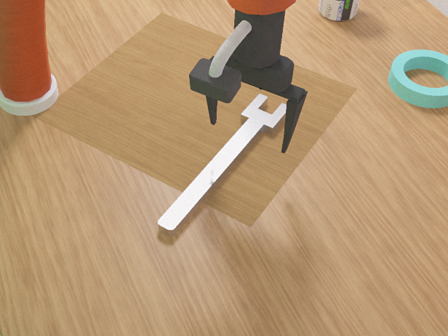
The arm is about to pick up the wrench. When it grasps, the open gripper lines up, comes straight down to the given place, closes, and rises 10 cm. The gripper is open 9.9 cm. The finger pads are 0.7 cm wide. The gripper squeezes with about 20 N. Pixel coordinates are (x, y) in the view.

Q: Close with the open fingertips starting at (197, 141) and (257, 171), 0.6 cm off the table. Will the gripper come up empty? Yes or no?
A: No
